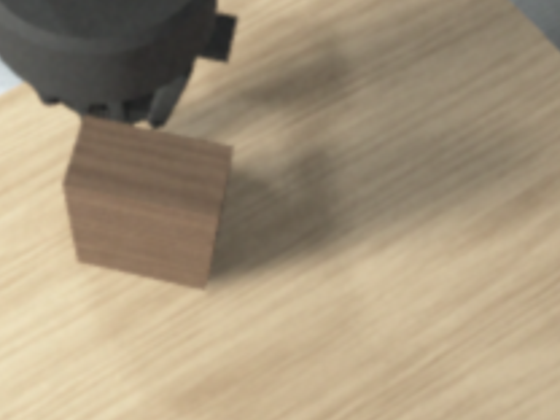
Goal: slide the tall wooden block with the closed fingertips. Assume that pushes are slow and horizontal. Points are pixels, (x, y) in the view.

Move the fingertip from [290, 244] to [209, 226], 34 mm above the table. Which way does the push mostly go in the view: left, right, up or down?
left

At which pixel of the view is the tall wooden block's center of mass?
[148, 209]

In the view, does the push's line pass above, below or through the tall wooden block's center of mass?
Through it

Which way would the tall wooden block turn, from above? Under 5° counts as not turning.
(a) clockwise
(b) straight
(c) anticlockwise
b
